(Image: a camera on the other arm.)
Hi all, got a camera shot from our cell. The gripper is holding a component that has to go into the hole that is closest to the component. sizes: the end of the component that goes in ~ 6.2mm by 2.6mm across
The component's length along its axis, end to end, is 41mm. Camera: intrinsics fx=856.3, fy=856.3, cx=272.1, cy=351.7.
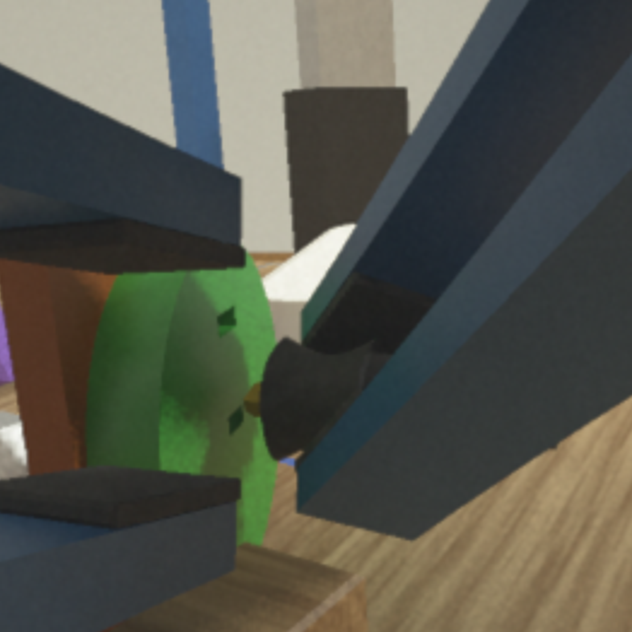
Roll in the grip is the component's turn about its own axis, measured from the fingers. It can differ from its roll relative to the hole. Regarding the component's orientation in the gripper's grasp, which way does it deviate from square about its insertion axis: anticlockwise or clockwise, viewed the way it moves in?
Clockwise

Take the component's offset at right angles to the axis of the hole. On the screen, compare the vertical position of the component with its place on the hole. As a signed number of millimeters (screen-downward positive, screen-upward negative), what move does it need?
+3.2 mm

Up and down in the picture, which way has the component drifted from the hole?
Up

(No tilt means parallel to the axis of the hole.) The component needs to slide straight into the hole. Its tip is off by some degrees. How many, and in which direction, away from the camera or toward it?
5.4 degrees, away from the camera.

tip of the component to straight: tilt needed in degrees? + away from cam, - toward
-5.4°

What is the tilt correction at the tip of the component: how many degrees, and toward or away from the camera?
5.4° toward the camera

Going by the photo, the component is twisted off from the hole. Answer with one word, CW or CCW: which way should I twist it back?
CW

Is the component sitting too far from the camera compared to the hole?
No
